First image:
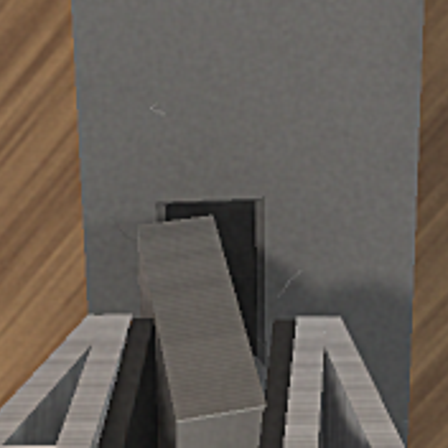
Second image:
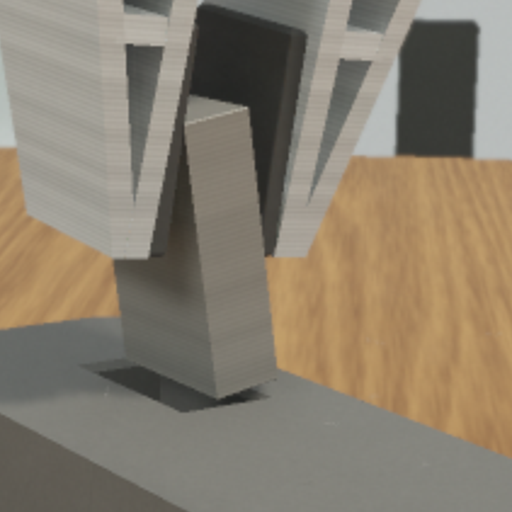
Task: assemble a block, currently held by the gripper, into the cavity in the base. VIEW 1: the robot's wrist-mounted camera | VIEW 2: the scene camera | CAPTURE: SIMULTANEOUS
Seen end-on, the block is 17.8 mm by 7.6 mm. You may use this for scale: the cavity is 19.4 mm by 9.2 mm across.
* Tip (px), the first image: (177, 293)
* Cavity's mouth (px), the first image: (212, 287)
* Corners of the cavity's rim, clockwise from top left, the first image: (164, 209), (256, 205), (257, 361), (169, 366)
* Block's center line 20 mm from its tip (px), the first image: (207, 428)
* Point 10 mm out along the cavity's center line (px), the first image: (211, 352)
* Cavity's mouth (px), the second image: (171, 381)
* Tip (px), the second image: (200, 369)
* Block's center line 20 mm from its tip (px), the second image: (177, 186)
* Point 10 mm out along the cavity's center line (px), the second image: (172, 287)
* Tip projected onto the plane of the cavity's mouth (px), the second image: (200, 376)
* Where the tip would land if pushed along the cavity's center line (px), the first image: (177, 288)

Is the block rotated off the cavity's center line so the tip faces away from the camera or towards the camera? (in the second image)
Away

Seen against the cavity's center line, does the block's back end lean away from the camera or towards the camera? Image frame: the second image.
Towards

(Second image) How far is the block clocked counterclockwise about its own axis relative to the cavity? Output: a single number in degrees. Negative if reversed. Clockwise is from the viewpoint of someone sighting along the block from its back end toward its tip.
0.0

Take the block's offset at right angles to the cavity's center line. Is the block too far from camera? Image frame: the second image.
Yes

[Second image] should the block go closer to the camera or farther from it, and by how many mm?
closer to the camera, 1.9 mm

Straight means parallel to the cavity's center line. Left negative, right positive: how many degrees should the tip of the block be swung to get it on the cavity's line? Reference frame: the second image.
-7.5°

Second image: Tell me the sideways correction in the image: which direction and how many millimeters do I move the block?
Left, 3.0 mm

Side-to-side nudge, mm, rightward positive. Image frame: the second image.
-3.0 mm
